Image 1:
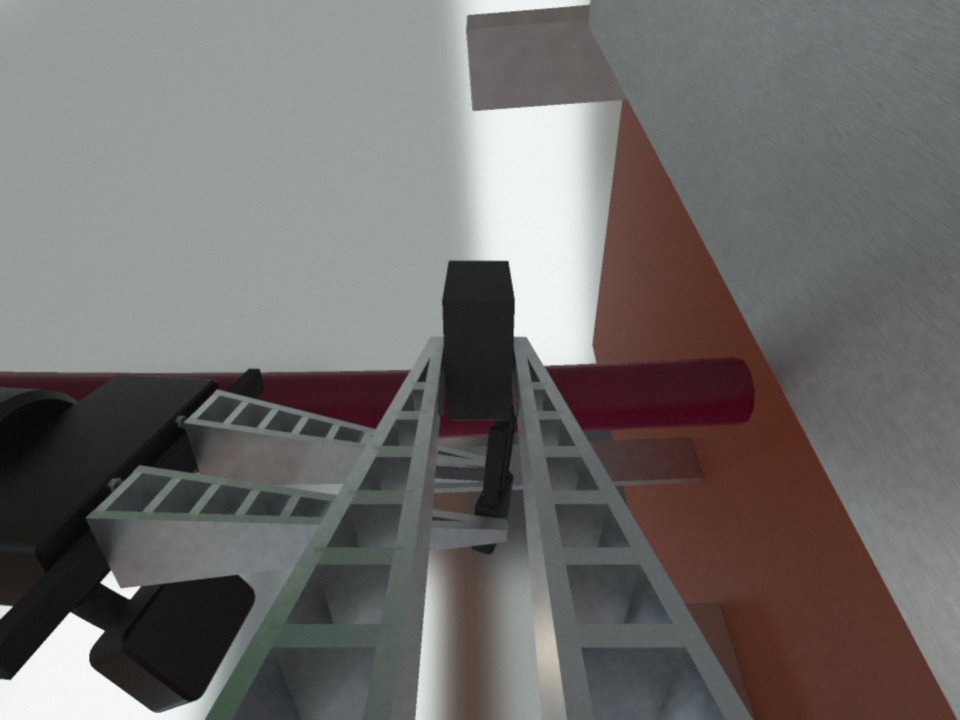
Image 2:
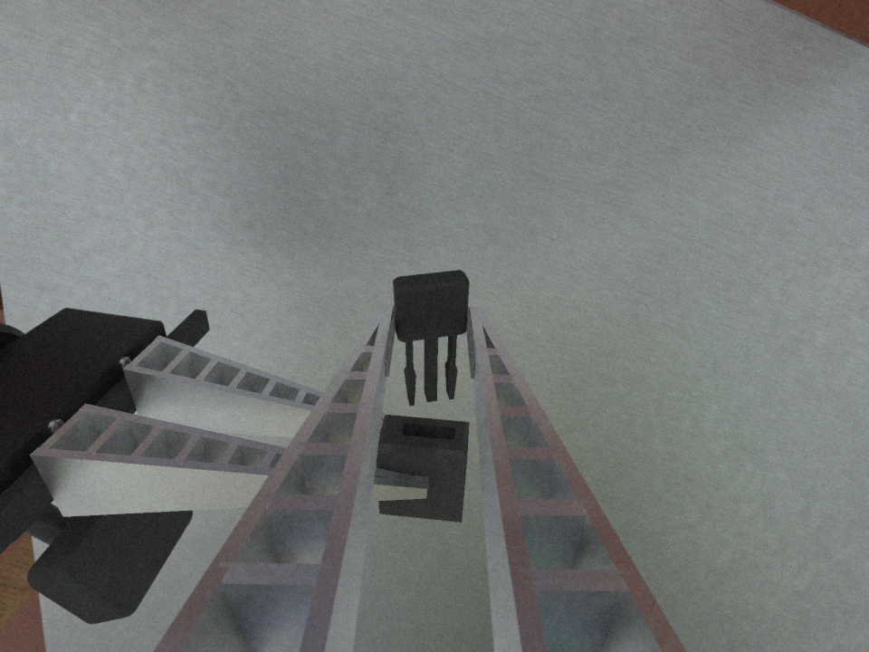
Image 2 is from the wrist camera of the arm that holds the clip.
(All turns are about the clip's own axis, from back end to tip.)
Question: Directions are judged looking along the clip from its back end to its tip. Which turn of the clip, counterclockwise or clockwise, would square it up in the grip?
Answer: clockwise
